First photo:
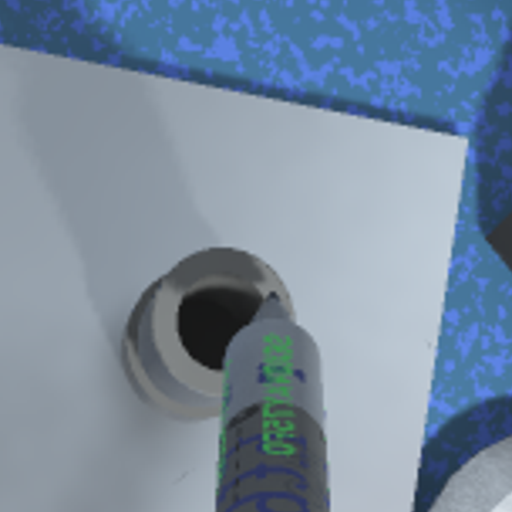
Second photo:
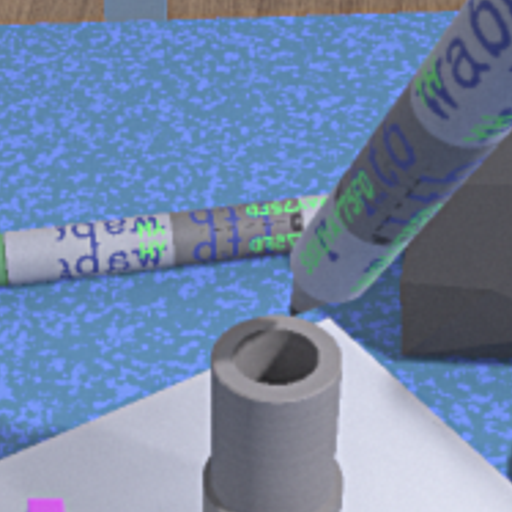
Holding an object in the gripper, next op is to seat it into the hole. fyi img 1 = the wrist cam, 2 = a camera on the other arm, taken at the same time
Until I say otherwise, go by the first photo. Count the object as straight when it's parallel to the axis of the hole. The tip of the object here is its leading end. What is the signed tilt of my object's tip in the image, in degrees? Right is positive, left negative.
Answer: 8°

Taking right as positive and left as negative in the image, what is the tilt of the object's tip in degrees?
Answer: 8°

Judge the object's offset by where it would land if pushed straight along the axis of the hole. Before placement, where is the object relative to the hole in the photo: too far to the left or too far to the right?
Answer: It's too far to the right.

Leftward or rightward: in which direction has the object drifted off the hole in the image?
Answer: Rightward

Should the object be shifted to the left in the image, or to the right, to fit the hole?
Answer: It should be shifted to the left.

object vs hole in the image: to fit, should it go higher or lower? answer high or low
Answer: low

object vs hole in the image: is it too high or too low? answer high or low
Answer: high

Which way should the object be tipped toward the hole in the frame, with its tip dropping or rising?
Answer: dropping

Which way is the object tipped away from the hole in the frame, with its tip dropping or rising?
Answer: rising

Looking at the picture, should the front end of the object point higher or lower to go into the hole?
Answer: lower
